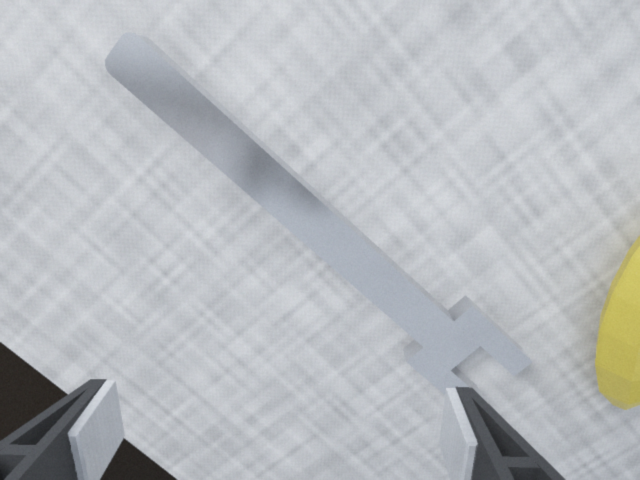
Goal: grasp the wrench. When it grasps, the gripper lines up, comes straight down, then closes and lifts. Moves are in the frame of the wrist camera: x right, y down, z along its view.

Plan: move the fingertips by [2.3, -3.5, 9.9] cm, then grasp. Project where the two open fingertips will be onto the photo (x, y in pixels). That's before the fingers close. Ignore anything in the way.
[269, 248] and [435, 251]

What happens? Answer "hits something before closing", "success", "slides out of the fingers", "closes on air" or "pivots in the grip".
closes on air
